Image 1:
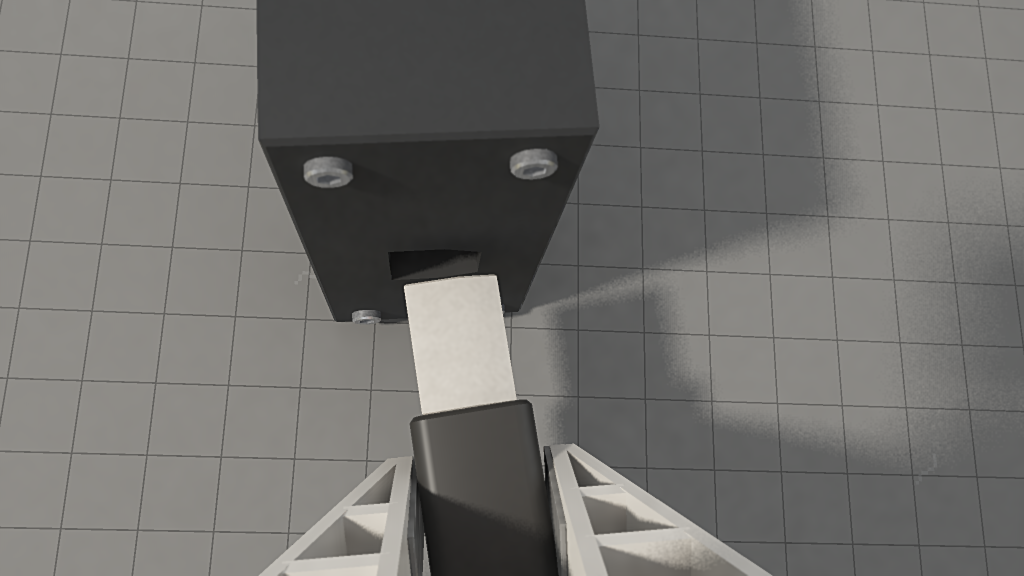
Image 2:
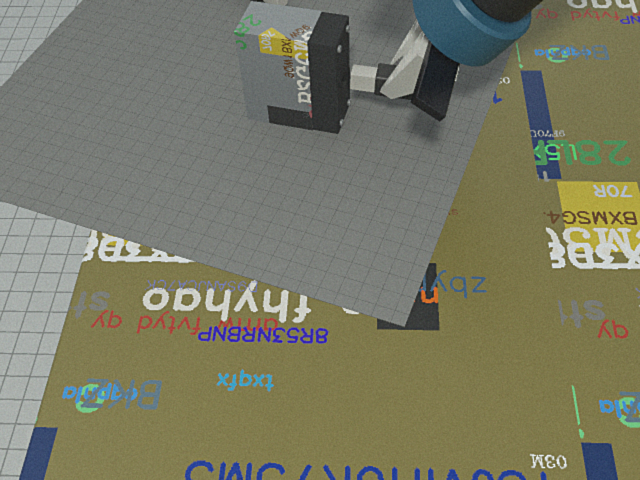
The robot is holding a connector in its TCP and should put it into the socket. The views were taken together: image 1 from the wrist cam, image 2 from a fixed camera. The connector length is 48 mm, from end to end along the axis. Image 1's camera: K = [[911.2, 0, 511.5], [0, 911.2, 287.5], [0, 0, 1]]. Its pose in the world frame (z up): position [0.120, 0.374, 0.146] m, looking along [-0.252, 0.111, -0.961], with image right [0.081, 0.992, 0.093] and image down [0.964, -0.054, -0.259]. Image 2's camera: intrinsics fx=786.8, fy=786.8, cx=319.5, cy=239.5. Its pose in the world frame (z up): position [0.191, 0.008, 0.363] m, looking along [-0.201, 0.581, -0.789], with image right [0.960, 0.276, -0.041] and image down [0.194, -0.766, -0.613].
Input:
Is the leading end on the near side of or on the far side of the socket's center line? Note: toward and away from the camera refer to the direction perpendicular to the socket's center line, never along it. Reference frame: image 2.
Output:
Near side
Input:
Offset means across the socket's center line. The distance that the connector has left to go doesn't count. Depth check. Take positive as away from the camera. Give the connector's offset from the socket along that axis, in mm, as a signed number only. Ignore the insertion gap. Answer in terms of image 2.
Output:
-2
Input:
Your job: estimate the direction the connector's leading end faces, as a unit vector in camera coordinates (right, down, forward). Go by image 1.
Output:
[-0.16, -0.97, 0.19]
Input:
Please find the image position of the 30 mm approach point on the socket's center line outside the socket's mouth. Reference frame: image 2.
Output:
[390, 89]
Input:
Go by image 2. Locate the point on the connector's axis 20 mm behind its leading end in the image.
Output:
[383, 79]
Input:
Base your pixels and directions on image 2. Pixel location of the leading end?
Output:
[351, 75]
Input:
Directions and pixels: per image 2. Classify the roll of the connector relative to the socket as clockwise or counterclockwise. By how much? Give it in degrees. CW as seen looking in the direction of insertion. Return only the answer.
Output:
Counterclockwise, 4°
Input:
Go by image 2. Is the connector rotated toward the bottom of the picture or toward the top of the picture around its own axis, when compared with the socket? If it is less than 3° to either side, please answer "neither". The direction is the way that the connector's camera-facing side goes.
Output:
Down
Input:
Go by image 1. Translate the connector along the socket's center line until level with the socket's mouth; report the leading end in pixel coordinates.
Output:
[449, 253]
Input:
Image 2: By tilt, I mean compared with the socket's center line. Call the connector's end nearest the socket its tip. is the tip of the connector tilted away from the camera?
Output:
no
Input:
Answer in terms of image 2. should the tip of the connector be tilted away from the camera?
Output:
yes
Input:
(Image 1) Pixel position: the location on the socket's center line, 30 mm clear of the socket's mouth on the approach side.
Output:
[449, 498]
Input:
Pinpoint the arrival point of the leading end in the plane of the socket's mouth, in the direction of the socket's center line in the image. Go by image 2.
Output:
[344, 74]
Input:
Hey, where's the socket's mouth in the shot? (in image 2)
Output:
[344, 82]
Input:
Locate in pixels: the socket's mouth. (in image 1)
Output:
[434, 264]
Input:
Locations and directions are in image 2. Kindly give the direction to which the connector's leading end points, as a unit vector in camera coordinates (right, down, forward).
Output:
[-0.98, -0.16, 0.11]
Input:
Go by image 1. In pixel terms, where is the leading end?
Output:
[451, 287]
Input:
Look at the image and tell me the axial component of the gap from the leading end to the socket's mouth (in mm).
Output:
5 mm
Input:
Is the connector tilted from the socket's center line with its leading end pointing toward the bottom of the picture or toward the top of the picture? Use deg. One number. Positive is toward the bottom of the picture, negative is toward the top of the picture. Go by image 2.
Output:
1
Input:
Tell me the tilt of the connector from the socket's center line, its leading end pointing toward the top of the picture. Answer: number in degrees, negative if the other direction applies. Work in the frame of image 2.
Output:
-1
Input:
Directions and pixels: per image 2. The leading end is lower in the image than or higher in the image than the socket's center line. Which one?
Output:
Higher
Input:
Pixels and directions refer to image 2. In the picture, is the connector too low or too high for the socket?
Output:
It's too high in the picture.
